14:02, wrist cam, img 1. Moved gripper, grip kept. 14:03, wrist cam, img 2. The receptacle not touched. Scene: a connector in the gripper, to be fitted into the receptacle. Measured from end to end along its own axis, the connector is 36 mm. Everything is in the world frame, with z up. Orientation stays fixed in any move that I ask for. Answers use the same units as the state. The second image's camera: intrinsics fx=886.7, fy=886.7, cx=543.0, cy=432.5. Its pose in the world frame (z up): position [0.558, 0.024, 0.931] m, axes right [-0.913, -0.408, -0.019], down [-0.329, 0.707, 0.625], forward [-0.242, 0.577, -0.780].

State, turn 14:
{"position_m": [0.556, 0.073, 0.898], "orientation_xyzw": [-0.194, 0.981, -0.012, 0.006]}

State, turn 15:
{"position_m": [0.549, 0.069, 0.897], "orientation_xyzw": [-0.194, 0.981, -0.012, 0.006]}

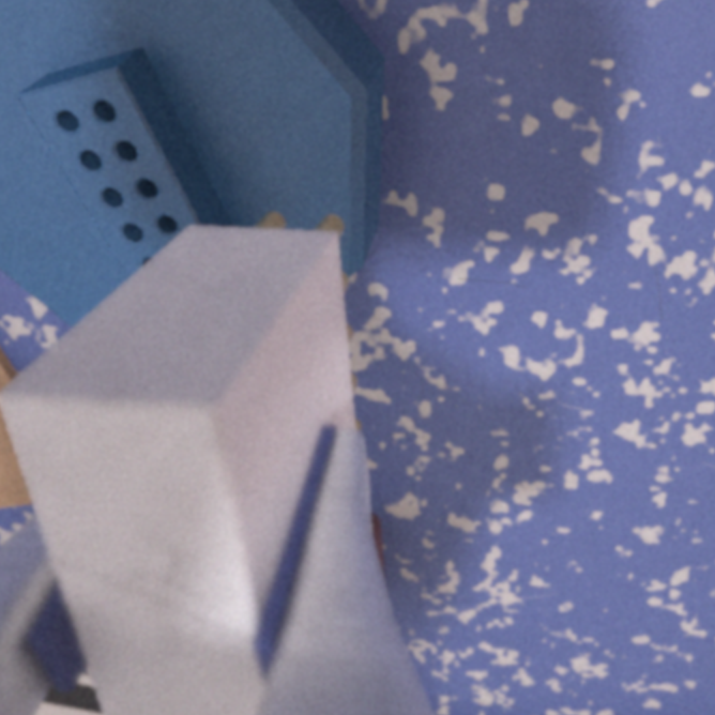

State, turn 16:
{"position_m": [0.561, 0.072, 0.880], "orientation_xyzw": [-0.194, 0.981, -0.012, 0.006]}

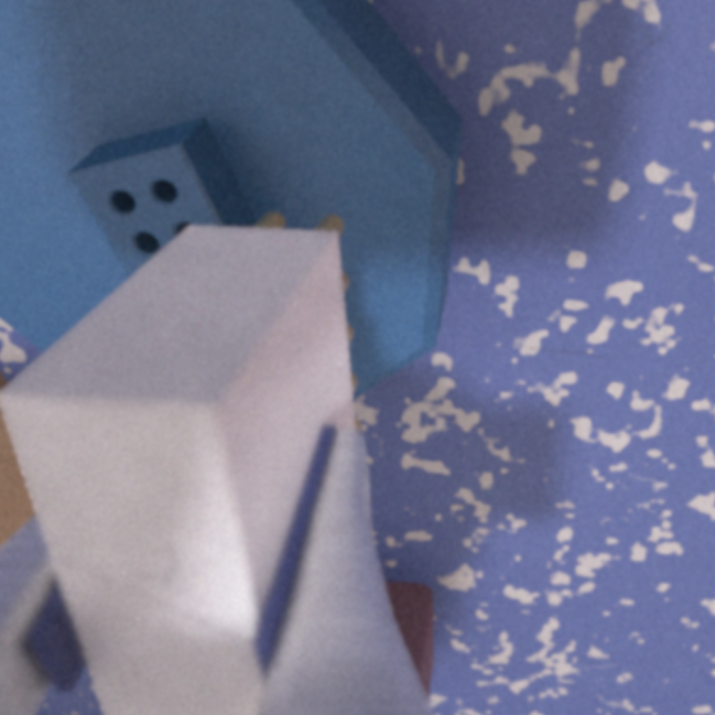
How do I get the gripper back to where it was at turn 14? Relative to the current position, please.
[-0.005, 0.001, 0.018]
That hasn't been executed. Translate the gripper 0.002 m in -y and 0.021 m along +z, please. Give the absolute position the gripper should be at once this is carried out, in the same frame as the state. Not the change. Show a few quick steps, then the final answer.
Now at [0.561, 0.072, 0.880]
Move by [0.000, -0.002, 0.021]
x: 0.561 + 0.000 = 0.561
y: 0.072 - 0.002 = 0.070
z: 0.880 + 0.021 = 0.901
So: [0.561, 0.070, 0.901]
